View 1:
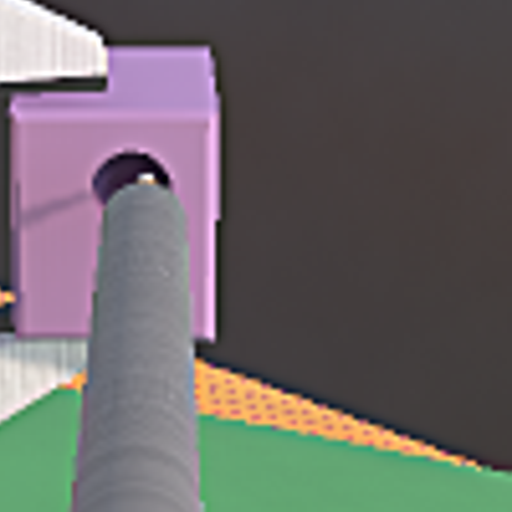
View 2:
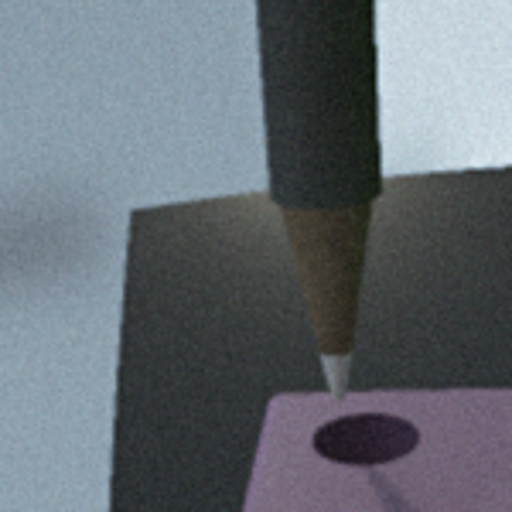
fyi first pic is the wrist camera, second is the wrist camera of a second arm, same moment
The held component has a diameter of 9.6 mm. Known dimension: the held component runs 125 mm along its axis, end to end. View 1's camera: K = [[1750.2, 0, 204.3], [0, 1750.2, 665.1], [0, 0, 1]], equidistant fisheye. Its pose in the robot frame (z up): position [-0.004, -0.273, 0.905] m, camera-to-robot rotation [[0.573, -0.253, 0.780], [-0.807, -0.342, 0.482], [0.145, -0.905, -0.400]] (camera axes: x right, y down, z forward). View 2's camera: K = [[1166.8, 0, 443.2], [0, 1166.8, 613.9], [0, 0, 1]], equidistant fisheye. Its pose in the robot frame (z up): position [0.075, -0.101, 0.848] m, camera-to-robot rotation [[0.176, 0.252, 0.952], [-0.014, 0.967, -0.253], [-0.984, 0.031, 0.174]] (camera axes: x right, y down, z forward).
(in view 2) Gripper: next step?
Move the held component 2.2 mm right and 2.0 mm toward the camera. Then slide it straight in.
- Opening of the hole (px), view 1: [131, 190]
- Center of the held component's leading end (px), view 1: [145, 178]
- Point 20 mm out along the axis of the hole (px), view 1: [128, 236]
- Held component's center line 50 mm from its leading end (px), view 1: [141, 312]
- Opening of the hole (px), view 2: [365, 438]
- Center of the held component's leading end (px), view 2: [339, 399]
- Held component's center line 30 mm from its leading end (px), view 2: [319, 77]
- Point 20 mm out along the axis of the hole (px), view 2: [354, 232]
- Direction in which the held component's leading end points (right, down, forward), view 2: [0.01, 0.79, 0.61]
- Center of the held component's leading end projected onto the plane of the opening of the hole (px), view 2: [341, 429]
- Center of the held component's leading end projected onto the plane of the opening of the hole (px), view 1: [145, 172]
